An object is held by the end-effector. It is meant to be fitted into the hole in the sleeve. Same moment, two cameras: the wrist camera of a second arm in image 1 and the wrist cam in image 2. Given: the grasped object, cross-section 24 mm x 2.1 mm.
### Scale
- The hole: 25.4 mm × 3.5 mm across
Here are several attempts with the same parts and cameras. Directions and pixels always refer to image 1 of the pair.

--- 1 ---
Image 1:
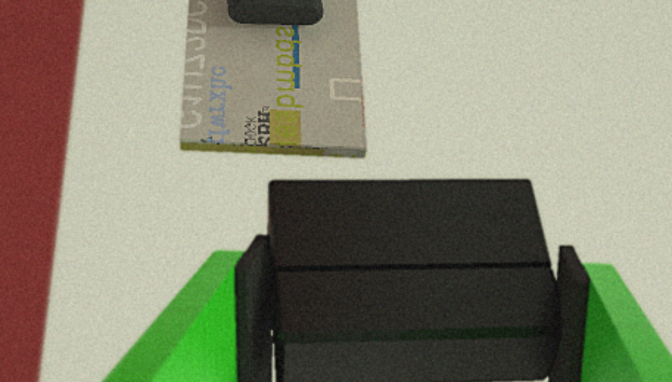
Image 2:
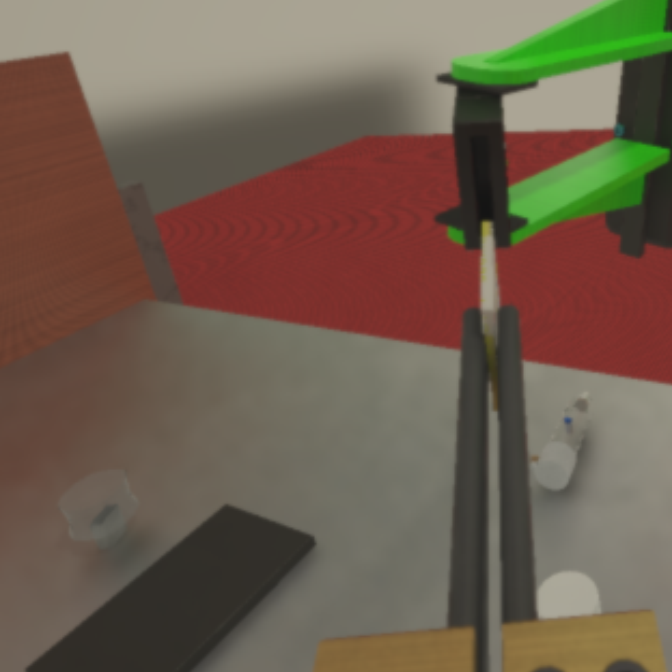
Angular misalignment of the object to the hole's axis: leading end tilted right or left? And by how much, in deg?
Left, 3°
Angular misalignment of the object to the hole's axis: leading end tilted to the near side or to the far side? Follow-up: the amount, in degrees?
0°
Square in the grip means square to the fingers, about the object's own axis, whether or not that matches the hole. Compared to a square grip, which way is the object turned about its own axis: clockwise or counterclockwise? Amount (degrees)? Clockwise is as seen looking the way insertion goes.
0°
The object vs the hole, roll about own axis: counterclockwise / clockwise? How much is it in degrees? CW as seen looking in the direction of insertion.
Counterclockwise, 1°
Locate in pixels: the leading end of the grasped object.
(274, 150)
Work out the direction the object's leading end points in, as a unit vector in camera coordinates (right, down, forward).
[0.07, 0.83, -0.56]

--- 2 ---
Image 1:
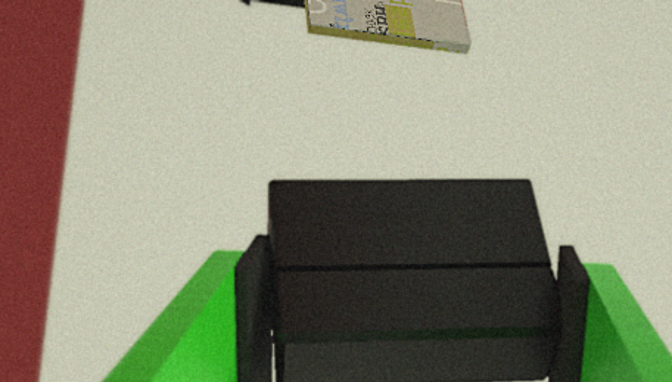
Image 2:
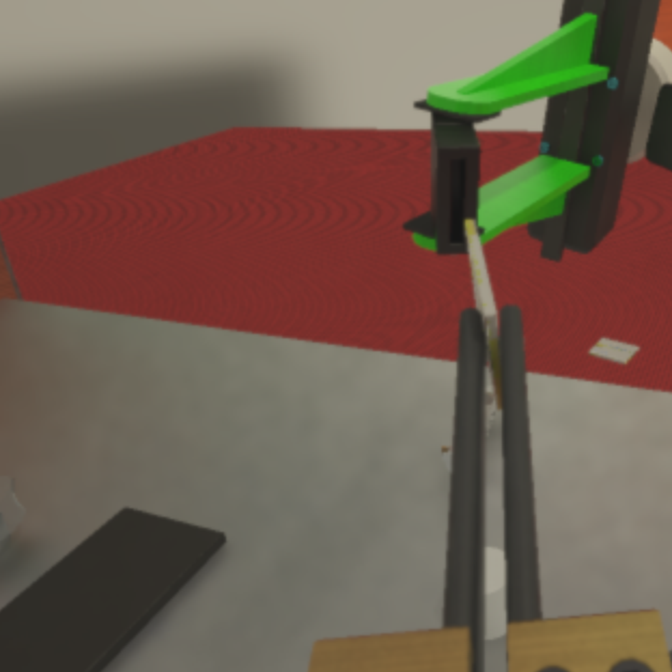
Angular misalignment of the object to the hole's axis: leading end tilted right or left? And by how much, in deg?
0°
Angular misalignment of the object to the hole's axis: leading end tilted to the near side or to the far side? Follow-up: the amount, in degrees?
0°
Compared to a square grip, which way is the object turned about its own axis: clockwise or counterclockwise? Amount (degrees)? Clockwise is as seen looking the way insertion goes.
Counterclockwise, 1°
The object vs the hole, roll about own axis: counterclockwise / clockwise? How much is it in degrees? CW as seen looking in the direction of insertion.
Counterclockwise, 8°
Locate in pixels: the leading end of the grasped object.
(391, 39)
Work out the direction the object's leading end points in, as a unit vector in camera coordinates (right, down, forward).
[0.11, 0.82, -0.55]

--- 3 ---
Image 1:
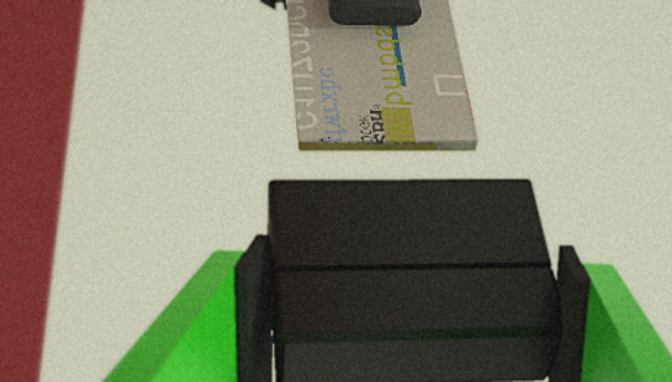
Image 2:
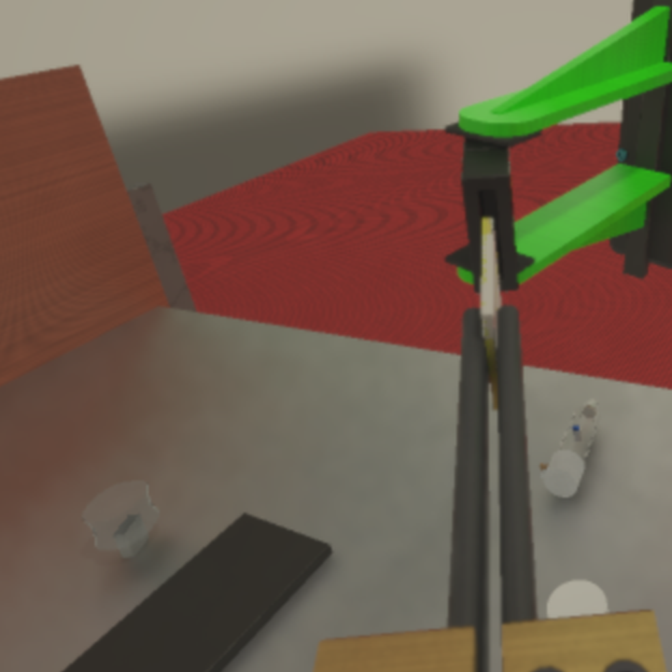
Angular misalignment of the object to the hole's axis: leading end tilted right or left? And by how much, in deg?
0°
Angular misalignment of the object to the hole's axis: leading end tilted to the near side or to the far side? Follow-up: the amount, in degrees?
0°
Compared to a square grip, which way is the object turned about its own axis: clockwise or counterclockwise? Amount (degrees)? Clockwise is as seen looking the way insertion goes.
0°
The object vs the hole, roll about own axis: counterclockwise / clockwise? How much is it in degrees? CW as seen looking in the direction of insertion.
0°
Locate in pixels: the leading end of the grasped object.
(389, 146)
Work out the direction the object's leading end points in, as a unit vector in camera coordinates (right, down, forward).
[0.11, 0.82, -0.55]
